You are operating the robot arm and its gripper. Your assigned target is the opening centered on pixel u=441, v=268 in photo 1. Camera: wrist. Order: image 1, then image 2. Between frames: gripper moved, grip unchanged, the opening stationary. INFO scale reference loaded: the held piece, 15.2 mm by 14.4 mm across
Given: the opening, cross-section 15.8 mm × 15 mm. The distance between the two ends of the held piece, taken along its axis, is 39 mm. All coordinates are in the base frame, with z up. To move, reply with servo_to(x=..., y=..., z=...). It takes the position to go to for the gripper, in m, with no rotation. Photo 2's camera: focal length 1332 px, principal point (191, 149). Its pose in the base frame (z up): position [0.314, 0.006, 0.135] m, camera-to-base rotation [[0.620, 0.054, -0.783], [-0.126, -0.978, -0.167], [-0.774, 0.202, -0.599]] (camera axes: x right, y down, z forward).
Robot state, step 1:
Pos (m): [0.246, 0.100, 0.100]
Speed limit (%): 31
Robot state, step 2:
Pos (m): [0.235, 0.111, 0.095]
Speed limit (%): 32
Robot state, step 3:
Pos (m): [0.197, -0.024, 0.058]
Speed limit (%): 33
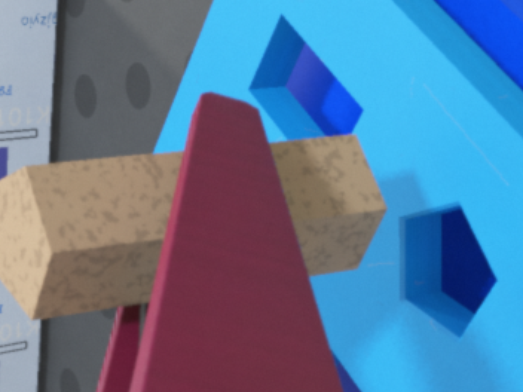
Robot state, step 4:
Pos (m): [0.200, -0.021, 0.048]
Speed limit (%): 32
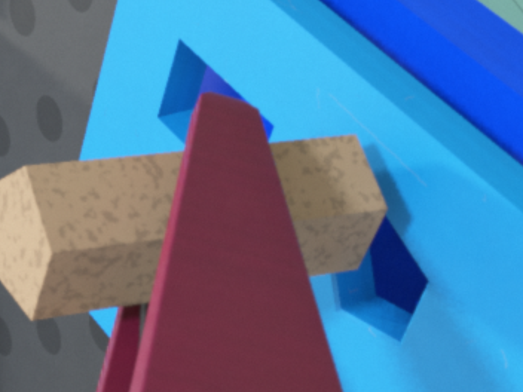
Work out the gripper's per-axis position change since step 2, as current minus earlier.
[-0.035, -0.132, -0.047]
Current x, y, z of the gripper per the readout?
[0.200, -0.021, 0.048]
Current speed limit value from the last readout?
32%
